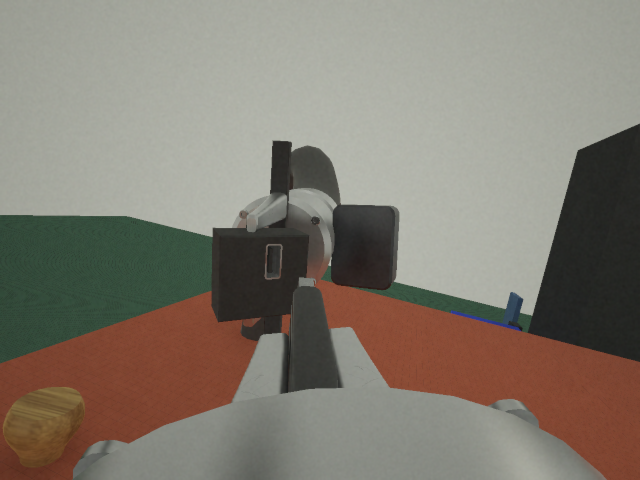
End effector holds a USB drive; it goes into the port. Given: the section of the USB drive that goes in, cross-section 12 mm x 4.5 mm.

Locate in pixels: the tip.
(303, 295)

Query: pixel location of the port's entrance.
(273, 261)

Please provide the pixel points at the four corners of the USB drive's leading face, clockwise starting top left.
(298, 276), (313, 278), (308, 313), (294, 312)

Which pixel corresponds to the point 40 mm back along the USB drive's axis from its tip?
(309, 381)

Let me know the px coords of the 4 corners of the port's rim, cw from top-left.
(267, 245), (280, 245), (279, 277), (266, 278)

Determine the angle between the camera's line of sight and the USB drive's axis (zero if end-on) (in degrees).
25°

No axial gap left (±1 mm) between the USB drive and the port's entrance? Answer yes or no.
no

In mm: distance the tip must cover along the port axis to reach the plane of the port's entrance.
31 mm

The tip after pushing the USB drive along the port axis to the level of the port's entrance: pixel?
(273, 269)

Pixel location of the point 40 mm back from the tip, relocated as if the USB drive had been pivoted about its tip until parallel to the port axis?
(378, 361)

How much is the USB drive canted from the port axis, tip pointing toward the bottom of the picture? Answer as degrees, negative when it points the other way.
-3

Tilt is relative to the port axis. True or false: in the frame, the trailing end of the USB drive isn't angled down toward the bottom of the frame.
False

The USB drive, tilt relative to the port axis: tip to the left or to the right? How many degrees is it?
right, 21°

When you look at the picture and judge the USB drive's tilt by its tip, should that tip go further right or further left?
The tip should go further left.

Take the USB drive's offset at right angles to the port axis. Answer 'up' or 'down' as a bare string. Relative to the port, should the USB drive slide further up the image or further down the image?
up

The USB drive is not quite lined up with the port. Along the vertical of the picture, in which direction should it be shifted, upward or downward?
Upward

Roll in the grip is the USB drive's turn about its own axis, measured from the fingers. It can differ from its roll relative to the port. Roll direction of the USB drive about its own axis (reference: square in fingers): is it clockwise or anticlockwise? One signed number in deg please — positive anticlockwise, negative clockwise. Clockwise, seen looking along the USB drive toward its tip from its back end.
-10
